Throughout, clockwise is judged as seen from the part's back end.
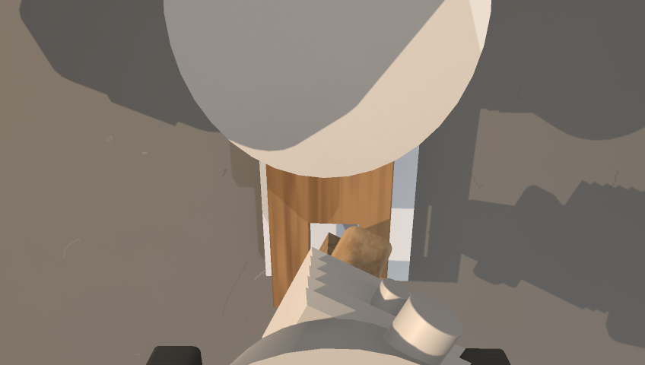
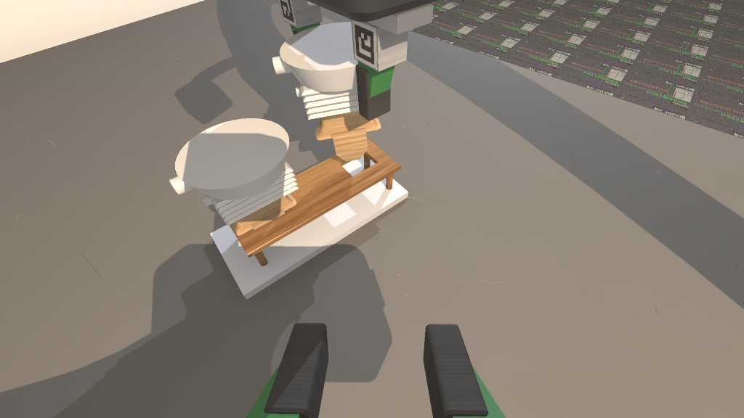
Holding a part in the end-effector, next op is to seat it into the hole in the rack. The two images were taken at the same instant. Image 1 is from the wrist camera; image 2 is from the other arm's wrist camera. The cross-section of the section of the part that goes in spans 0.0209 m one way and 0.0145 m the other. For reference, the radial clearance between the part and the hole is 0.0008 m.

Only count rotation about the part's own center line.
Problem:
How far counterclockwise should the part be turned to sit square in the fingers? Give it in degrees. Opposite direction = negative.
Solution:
27
